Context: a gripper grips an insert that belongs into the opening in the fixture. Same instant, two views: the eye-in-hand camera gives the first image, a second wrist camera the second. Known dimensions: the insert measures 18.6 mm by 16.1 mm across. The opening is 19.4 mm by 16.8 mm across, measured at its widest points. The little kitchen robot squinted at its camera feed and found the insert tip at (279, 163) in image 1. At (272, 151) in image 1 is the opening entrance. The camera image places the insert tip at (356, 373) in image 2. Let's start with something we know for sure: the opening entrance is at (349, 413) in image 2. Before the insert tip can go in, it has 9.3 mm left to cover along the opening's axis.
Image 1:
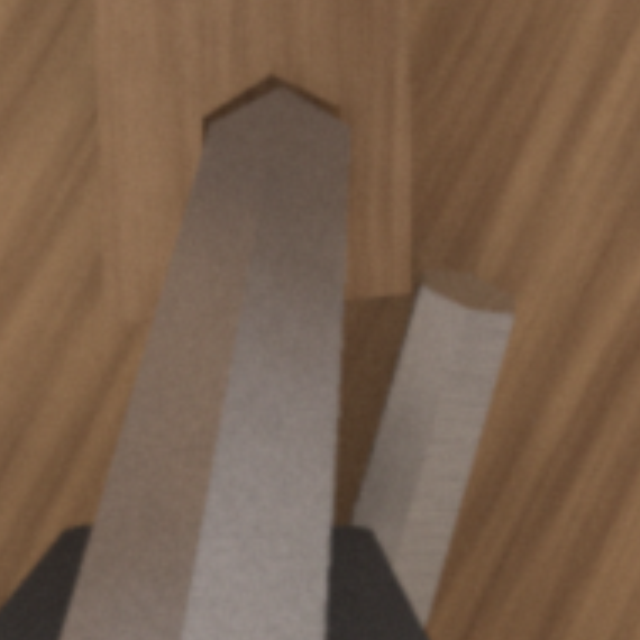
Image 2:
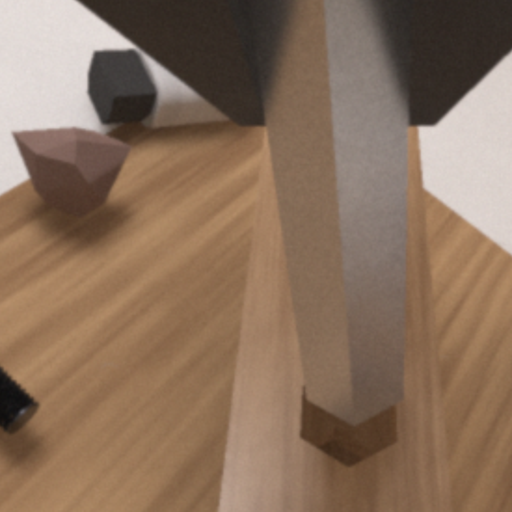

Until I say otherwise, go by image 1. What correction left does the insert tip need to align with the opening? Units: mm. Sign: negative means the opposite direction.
0.5
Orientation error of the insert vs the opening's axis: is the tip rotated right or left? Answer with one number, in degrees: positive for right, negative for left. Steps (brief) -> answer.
Tip at (279, 163)
50 mm back along its center line: (237, 423)
If it were straight, that would be at (335, 400)
The difference has a component of 101.4 px left
At about 12.49 px/mm, that's 101.4 / 12.49 = 8.1 mm
Its tail end leans asin(8.1 / 50) = 9° that way, so its tip points right
So: 9
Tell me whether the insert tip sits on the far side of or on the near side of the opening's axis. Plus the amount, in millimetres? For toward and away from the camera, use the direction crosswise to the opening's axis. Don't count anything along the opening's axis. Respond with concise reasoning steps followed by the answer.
Image 1: tip at (279, 163), opening at (272, 151)
Image 2: tip at (356, 373), opening at (349, 413)
Let g be the gap along the axis, d the offset away from image 1's camera, and s the offset to the right in image 1
s ≈ 0.5 mm
In image 1 it looks 1.6 mm out along the axis: 0.38 g + 0.92 d = 1.6
In image 2 it looks 6.4 mm out along the axis: 0.49 g - 0.8 d + 0.36 s = 6.4
Solving: g = 9.3 mm, d = -2.1 mm
So: 2.1 mm to the near side
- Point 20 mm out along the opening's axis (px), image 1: (288, 221)
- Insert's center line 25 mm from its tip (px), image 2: (350, 287)
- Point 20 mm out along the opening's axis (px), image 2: (364, 350)
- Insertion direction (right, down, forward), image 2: [-0.16, 0.74, 0.65]
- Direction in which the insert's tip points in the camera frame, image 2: [0.00, 0.73, 0.68]
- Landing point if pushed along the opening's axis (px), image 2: (349, 402)
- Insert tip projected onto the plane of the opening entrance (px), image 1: (272, 134)
